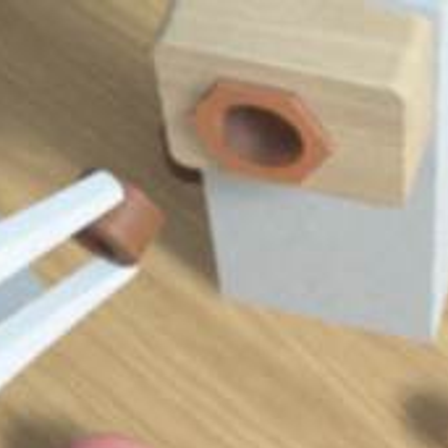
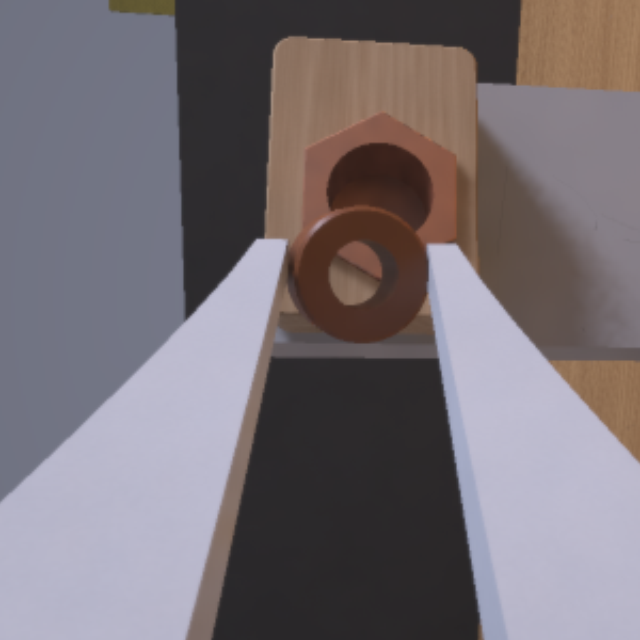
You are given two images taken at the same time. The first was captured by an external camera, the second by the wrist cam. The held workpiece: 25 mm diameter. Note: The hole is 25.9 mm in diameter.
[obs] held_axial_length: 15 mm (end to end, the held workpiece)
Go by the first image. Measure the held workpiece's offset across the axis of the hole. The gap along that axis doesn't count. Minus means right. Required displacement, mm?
-28.5 mm

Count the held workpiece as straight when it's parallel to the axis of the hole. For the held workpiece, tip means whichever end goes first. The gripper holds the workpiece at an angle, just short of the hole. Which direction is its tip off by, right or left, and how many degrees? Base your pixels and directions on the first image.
Right, 10 degrees

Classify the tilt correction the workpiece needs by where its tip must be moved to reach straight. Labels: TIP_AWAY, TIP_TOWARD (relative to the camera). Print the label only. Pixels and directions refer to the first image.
TIP_AWAY

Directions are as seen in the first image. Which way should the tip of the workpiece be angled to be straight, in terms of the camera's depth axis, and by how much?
Away from the camera, 15°

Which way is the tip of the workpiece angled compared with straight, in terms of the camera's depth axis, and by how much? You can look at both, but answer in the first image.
Toward the camera, 15°
